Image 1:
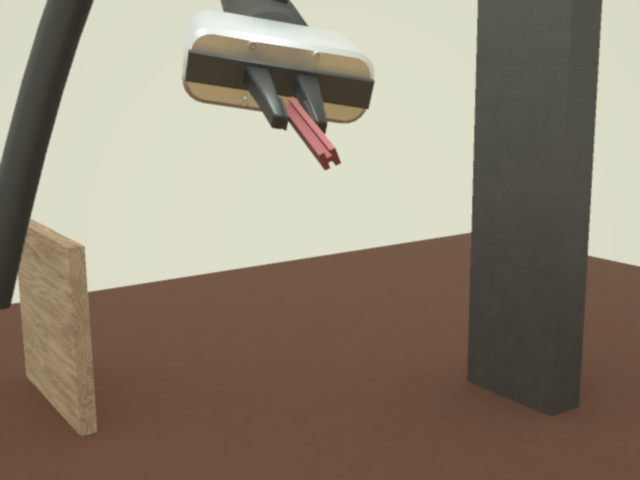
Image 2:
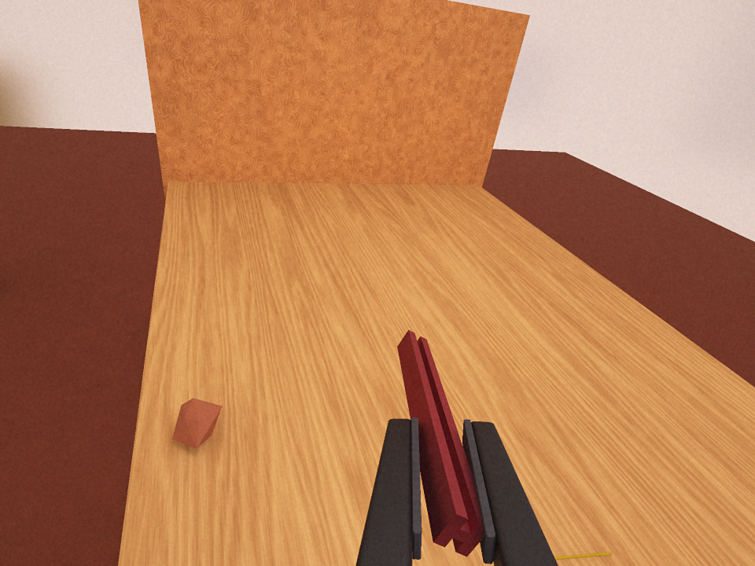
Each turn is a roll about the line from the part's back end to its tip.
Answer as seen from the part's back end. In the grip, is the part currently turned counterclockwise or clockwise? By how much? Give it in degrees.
clockwise, 31°
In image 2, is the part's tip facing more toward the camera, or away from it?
away
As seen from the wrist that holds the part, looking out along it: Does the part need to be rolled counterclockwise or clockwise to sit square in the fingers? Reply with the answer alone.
counterclockwise
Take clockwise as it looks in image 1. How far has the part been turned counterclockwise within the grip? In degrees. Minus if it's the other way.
31
